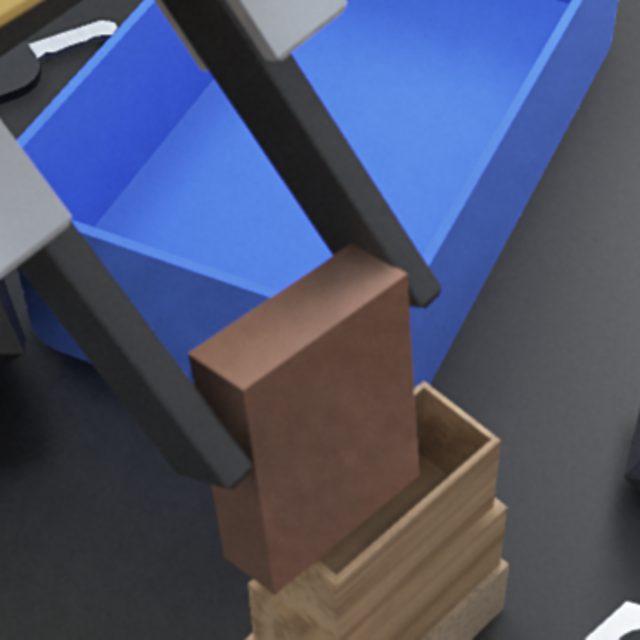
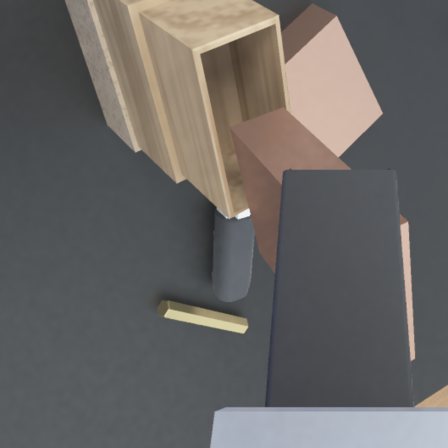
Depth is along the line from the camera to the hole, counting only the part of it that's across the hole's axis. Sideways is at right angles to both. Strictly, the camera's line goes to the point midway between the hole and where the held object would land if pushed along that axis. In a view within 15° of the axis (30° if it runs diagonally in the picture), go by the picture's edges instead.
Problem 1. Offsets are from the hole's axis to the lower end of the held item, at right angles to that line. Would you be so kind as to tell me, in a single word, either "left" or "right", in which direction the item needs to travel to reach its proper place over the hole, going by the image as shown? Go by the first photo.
right
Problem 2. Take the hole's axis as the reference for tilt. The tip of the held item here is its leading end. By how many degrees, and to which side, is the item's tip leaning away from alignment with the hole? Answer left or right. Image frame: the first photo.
4 degrees, right
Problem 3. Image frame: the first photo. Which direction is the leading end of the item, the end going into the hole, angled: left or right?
right
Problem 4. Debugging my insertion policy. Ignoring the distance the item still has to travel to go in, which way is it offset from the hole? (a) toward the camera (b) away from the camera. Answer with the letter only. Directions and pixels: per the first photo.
a
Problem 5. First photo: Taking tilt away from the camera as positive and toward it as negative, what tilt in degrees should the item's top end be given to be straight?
-9°
